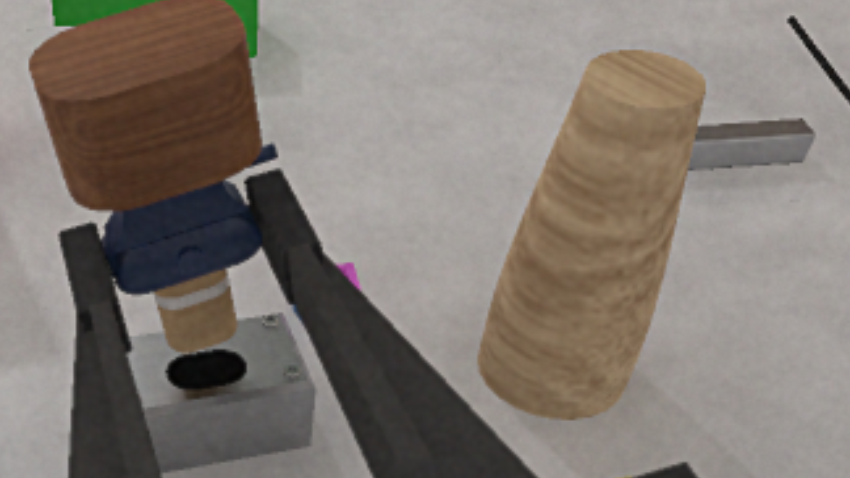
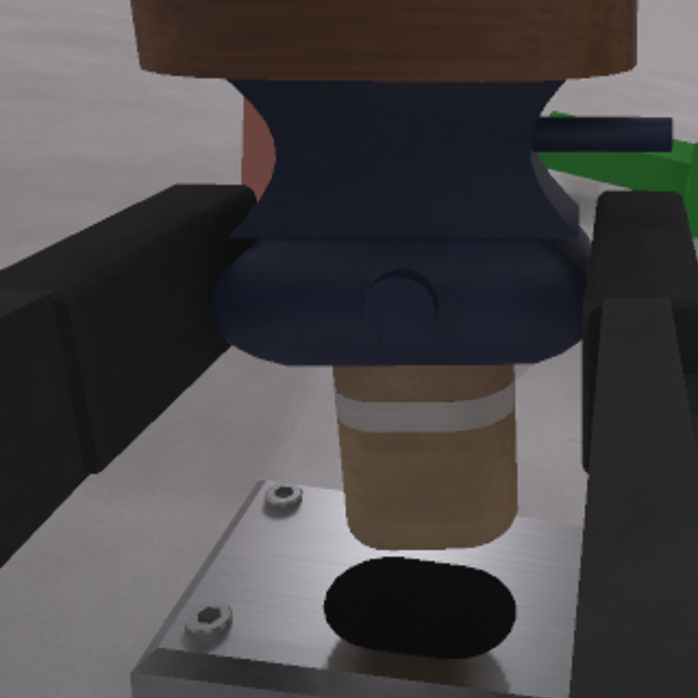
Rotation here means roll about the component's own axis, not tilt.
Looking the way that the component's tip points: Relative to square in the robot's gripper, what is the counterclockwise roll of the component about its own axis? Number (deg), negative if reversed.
3

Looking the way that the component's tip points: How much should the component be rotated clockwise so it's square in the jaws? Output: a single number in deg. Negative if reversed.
3

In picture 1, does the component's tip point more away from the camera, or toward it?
Away
